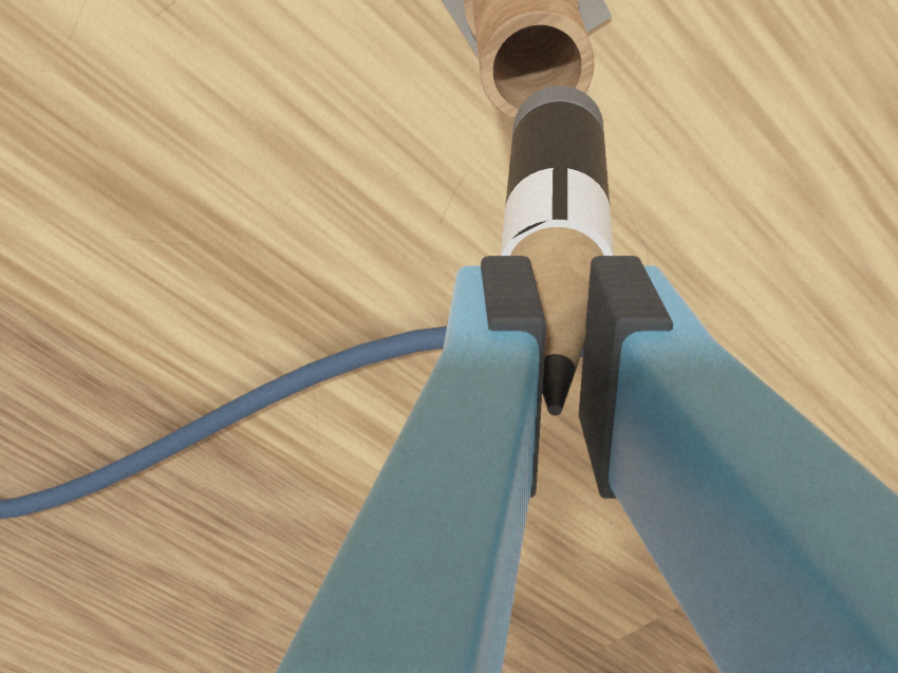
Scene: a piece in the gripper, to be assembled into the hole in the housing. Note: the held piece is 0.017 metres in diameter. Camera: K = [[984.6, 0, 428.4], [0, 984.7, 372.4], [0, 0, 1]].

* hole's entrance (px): (537, 69)
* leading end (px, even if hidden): (558, 127)
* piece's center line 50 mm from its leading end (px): (556, 261)
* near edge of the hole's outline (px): (526, 26)
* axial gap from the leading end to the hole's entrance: 23 mm
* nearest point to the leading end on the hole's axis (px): (547, 114)
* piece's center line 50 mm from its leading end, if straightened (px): (592, 266)
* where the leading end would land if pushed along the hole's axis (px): (546, 81)
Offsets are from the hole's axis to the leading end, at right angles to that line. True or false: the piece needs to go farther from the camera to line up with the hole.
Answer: False
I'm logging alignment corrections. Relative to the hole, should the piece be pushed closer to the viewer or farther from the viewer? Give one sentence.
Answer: It should be pushed closer to the viewer.
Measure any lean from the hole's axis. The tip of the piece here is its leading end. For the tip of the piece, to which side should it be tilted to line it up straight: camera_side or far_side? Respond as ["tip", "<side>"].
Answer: ["tip", "camera_side"]
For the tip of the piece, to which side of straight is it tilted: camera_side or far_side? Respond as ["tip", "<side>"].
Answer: ["tip", "far_side"]
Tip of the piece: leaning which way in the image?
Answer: Right
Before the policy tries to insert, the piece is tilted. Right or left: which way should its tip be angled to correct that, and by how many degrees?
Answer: Left, 5.7 degrees
